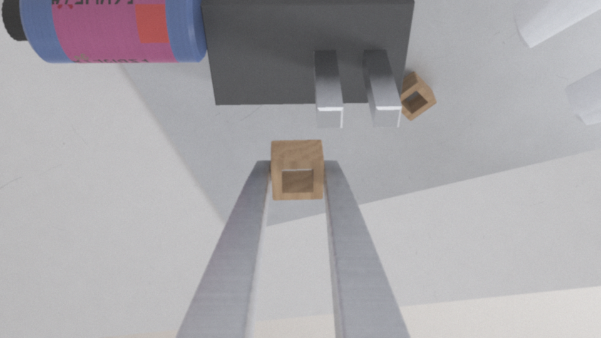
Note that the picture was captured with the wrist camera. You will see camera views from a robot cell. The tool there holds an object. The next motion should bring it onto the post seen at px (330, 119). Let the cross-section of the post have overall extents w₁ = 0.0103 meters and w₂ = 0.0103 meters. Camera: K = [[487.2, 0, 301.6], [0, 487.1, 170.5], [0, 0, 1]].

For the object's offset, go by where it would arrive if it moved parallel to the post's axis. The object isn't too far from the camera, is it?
No, it isn't.
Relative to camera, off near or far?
Near
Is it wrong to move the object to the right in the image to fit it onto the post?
No
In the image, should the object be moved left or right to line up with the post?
Right
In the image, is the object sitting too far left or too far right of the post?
Left
